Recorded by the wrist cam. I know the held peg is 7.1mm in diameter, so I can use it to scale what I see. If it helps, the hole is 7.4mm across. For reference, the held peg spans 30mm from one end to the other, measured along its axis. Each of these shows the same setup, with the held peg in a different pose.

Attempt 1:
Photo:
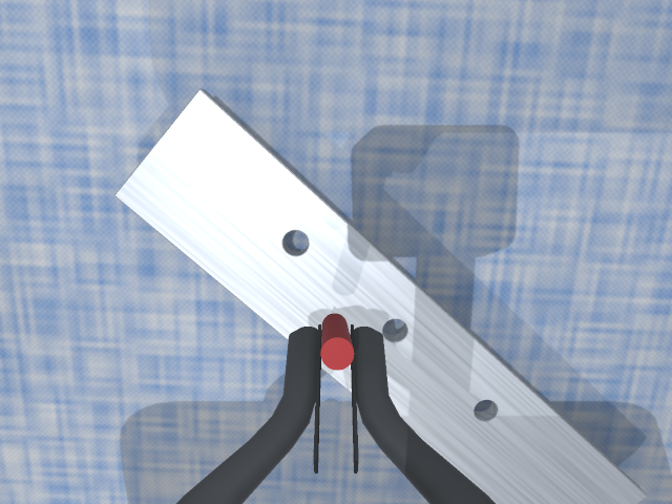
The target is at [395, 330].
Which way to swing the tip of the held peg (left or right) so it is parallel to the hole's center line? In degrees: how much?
right, 3.2 deg
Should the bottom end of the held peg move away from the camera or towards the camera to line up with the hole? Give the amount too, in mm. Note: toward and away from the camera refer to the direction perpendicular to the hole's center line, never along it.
away, 7.8 mm
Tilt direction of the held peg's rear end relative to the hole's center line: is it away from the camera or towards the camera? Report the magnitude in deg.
towards, 10.9 deg
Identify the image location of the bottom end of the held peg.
[334, 325]

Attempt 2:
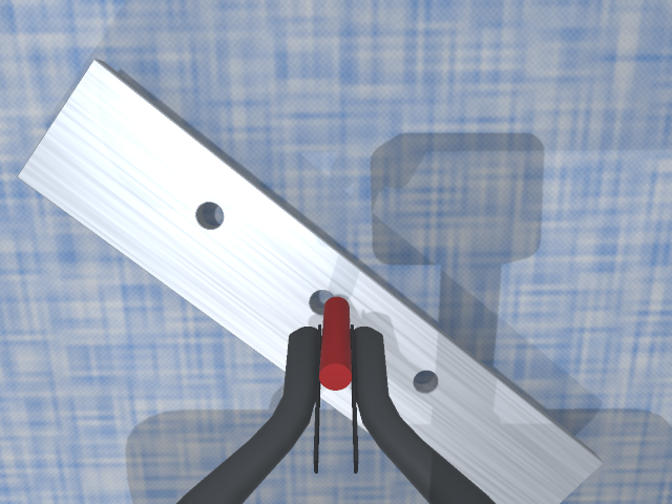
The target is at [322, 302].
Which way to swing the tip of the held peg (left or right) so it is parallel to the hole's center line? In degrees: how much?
left, 0.8 deg
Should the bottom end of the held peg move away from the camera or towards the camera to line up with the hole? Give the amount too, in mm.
towards, 0.1 mm
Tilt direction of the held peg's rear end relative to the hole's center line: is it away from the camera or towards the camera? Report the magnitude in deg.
away, 9.6 deg
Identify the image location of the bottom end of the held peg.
[336, 307]

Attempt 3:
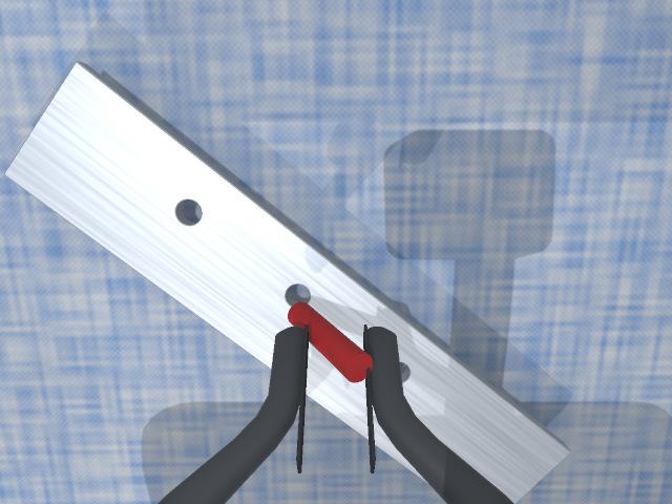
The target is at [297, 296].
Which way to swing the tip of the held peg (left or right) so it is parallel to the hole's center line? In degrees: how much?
right, 30.6 deg
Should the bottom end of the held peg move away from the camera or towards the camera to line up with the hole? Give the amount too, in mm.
towards, 0.9 mm
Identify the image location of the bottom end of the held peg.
[299, 313]

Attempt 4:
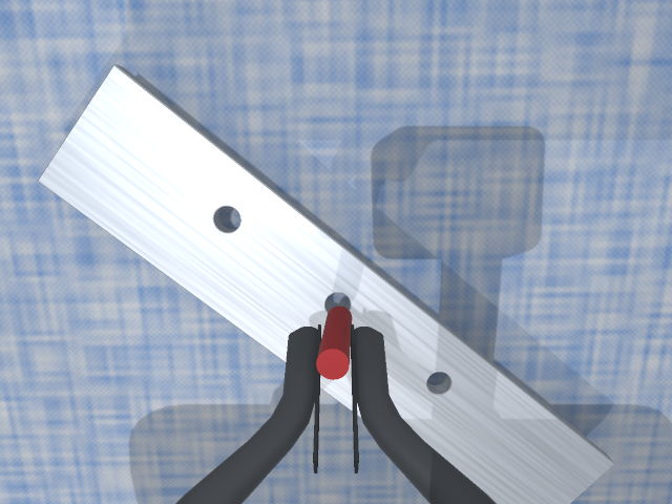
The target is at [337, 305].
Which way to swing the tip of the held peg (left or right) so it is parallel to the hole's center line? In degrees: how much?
left, 3.1 deg
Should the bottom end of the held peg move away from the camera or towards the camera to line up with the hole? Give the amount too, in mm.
towards, 1.9 mm
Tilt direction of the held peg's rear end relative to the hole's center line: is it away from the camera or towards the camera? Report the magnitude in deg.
towards, 2.7 deg
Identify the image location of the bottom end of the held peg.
[339, 318]

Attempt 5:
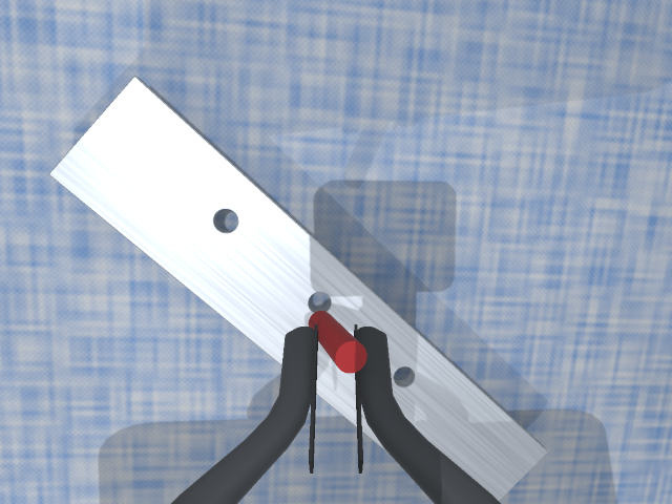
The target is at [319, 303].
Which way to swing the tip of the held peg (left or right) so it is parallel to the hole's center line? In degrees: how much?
right, 9.0 deg
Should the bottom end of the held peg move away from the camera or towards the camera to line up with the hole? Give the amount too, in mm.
away, 0.8 mm
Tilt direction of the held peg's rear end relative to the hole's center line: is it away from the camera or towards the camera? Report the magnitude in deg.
towards, 2.6 deg
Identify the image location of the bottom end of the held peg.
[320, 323]

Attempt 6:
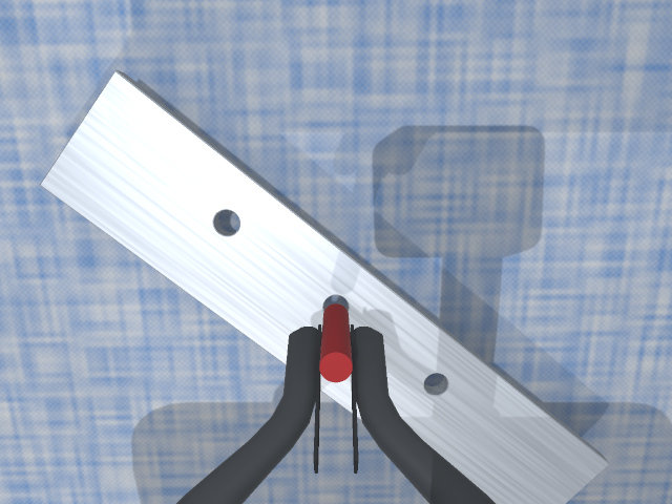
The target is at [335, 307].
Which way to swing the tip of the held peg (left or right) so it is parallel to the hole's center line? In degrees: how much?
0.0 deg
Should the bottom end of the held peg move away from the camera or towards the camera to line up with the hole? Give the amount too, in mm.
0.0 mm
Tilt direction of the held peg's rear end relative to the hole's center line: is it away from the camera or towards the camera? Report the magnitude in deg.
0.0 deg
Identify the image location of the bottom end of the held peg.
[335, 315]

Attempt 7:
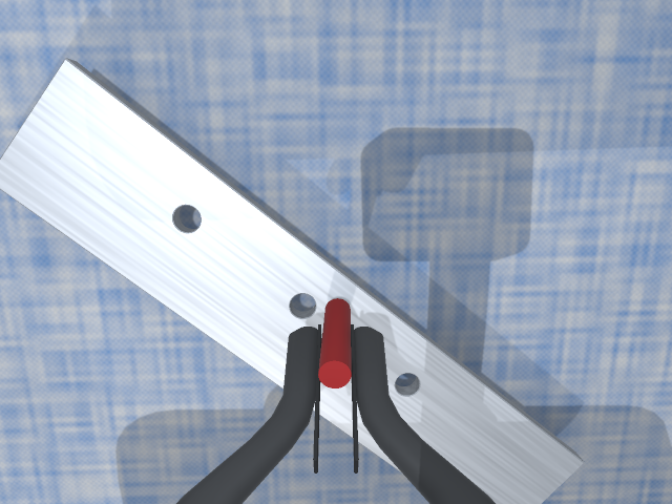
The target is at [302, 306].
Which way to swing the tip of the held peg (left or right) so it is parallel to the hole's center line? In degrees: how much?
left, 3.0 deg
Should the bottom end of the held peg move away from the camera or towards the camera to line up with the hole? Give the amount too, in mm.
towards, 0.1 mm
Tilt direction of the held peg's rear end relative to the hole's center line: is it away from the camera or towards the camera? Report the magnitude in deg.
away, 7.0 deg
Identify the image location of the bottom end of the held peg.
[337, 309]

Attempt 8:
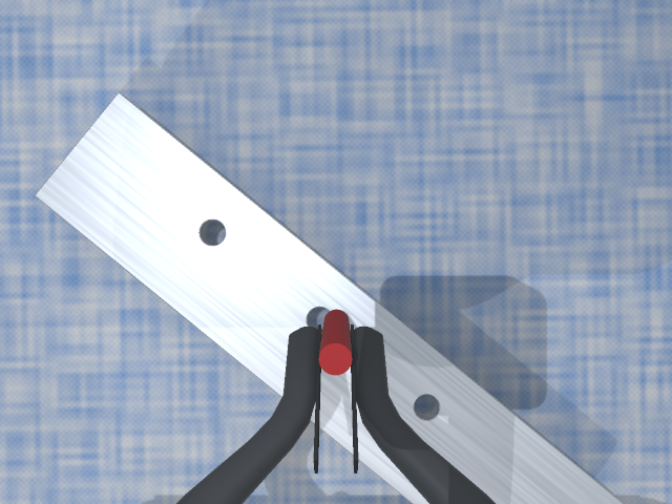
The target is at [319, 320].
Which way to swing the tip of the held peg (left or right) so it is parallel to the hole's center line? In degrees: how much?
left, 0.5 deg
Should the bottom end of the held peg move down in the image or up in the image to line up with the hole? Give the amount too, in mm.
0.0 mm
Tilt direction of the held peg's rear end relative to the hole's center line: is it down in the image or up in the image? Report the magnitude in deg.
down, 6.4 deg
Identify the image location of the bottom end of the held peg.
[336, 321]
